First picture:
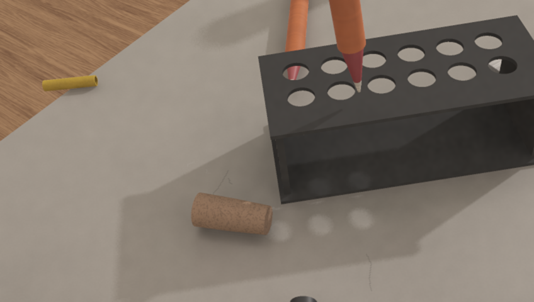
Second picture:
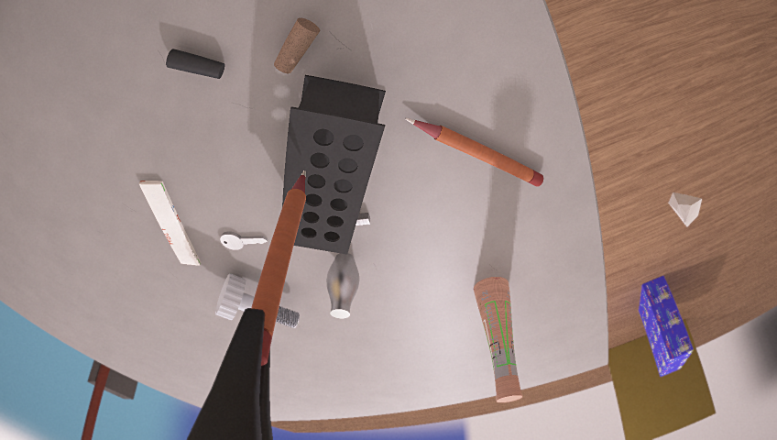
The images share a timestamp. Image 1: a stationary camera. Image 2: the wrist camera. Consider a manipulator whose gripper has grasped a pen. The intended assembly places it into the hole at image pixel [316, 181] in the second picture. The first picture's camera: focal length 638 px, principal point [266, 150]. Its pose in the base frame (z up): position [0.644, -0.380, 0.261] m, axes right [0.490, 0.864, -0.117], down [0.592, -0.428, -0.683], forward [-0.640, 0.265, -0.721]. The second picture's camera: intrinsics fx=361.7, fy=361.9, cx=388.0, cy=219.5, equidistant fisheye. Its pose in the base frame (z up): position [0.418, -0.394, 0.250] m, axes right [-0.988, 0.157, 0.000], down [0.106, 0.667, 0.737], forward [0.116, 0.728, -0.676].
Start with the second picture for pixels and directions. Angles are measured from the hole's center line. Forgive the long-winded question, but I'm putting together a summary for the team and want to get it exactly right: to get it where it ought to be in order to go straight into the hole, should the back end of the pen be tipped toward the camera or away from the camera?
Away

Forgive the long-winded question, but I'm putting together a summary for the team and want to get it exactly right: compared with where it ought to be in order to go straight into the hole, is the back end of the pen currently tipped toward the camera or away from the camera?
Toward

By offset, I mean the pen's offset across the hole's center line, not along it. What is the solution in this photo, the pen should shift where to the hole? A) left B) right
B

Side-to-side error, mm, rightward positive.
-8.3 mm

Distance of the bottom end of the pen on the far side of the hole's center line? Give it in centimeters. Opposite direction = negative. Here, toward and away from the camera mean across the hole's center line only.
-1.01

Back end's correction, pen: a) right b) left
a

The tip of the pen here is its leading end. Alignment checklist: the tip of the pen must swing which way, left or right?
left
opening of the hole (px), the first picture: [381, 84]
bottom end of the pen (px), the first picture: [359, 91]
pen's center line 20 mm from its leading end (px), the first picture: [352, 53]
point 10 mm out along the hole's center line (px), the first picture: [381, 64]
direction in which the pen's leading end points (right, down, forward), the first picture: [0.22, 0.65, 0.73]
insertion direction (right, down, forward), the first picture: [0.12, 0.68, 0.72]
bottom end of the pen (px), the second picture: [304, 171]
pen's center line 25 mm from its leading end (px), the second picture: [296, 197]
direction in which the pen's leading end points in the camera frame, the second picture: [0.00, -0.66, 0.75]
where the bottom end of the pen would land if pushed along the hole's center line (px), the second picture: [305, 166]
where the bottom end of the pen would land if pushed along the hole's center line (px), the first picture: [359, 100]

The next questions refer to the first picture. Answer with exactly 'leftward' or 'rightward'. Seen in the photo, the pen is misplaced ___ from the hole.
leftward

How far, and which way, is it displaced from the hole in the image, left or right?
8.8 mm left
